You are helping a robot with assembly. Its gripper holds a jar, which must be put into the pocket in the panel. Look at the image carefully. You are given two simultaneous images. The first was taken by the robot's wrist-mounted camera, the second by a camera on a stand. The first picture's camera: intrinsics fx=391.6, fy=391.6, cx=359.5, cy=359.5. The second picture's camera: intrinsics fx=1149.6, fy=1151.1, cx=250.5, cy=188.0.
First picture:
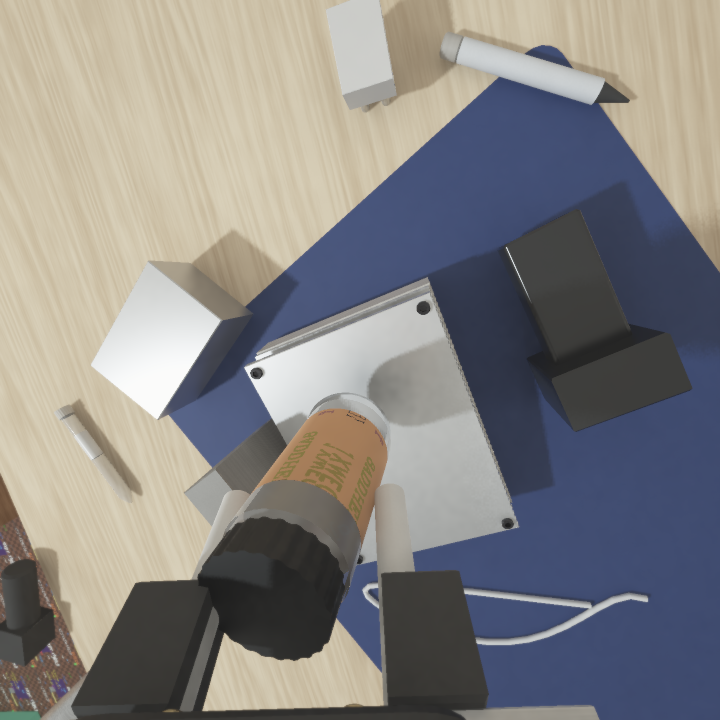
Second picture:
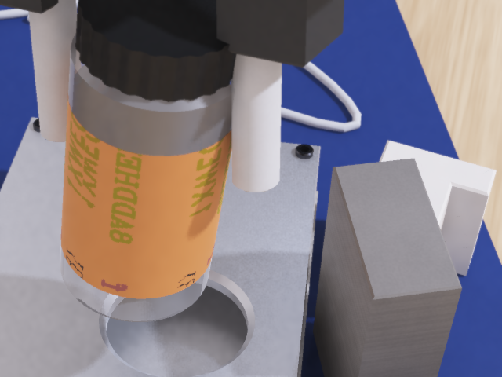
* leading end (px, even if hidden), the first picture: [348, 436]
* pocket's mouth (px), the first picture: [348, 430]
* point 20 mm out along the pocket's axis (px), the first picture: [342, 451]
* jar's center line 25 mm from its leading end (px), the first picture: [332, 468]
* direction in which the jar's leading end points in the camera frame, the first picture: [0.23, -0.34, 0.91]
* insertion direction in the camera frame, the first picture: [0.12, -0.34, 0.93]
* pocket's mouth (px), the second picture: [177, 318]
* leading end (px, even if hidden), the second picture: [134, 269]
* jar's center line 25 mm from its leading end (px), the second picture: [142, 204]
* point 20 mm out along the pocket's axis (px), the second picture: [177, 270]
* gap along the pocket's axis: 29.6 mm
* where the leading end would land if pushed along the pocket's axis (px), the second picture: [136, 342]
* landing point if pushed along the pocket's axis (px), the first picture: [356, 407]
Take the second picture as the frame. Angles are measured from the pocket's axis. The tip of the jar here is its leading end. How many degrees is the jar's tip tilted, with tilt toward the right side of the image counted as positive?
-6°
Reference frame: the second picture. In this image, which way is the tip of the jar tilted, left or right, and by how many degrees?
Left, 6 degrees
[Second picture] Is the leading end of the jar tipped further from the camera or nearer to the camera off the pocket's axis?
further
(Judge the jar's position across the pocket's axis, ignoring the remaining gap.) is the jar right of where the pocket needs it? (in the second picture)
no
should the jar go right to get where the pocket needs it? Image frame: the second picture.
yes
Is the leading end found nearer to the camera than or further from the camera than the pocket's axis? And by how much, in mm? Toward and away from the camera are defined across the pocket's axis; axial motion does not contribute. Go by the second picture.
nearer, 9.4 mm
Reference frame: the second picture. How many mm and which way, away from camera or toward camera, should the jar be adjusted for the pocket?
9.4 mm away from the camera.
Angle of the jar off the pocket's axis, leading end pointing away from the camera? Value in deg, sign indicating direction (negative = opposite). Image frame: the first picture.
-2
